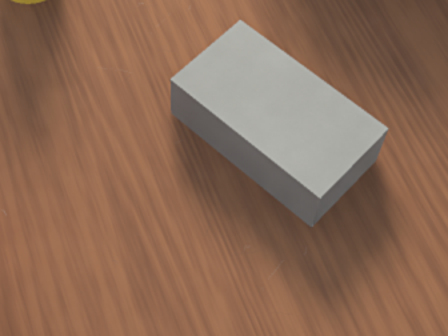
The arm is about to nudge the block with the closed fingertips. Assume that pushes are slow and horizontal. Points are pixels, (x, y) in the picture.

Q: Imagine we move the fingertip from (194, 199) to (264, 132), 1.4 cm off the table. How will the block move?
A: It slides along with almost no turn.
